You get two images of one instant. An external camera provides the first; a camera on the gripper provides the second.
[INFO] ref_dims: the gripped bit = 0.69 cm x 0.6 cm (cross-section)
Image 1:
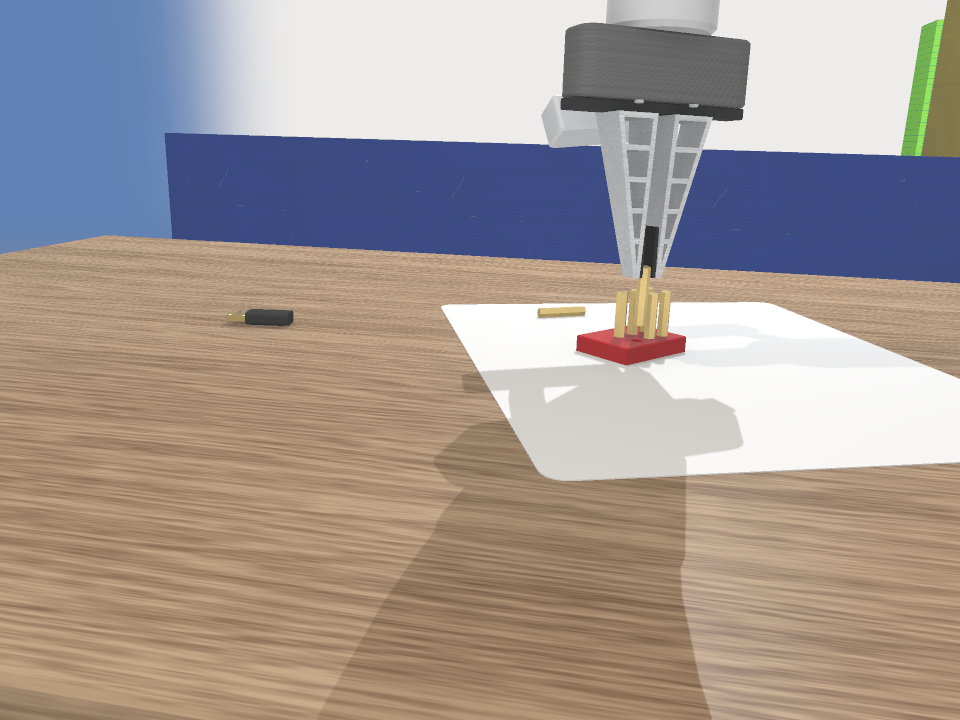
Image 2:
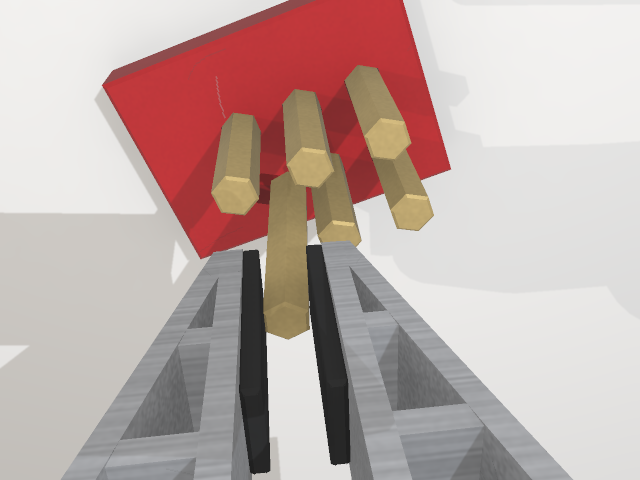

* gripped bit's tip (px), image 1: (639, 325)
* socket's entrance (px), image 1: (636, 340)
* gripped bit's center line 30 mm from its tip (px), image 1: (644, 274)
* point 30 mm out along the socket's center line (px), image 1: (640, 288)
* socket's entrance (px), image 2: (268, 189)
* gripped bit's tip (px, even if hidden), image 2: (288, 187)
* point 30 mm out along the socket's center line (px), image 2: (269, 278)
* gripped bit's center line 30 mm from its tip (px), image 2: (286, 300)
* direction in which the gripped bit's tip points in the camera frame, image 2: [-0.04, -0.59, 0.81]
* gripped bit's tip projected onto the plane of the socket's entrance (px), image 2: (287, 168)
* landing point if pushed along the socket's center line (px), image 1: (638, 338)

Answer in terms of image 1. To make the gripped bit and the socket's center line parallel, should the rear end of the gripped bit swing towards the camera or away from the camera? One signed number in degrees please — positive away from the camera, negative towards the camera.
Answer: 6

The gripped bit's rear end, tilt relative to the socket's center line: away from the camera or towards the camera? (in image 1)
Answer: towards

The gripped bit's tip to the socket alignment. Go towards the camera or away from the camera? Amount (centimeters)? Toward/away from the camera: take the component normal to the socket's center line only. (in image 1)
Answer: towards, 0.6 cm

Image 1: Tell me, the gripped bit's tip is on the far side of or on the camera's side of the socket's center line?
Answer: far side

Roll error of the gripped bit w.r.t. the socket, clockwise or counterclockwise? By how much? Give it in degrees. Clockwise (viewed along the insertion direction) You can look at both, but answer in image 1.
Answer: clockwise, 18°
